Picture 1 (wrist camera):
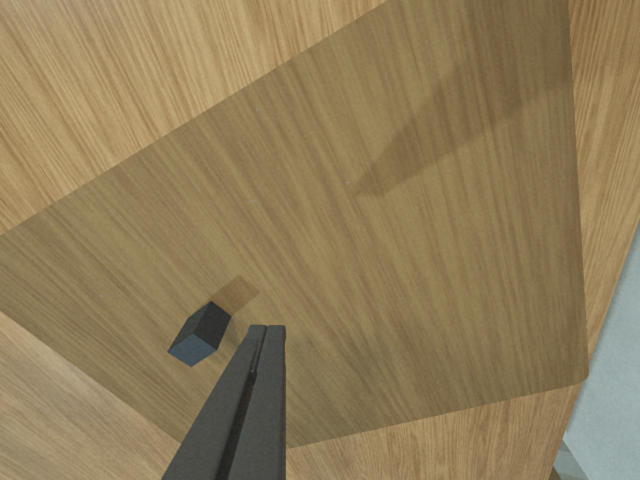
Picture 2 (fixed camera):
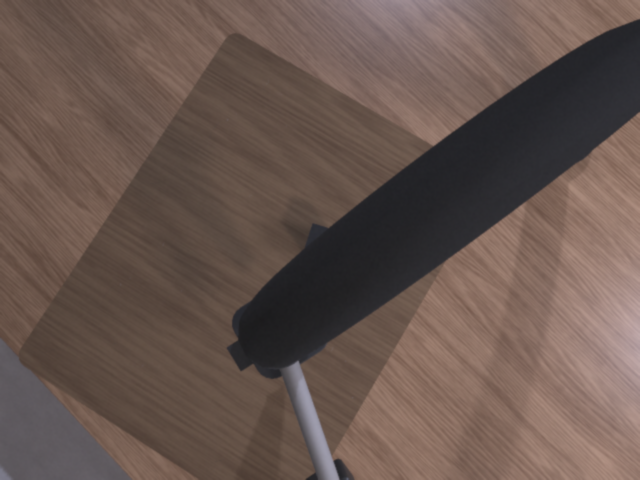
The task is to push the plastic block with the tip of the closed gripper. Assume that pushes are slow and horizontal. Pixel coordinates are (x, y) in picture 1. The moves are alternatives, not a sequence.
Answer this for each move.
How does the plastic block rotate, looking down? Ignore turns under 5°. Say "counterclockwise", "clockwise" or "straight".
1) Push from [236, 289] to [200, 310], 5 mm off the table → counterclockwise
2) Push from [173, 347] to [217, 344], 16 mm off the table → counterclockwise
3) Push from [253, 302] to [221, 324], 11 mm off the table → clockwise
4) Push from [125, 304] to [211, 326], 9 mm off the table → counterclockwise
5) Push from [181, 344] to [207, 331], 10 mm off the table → counterclockwise
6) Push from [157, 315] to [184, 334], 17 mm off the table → counterclockwise
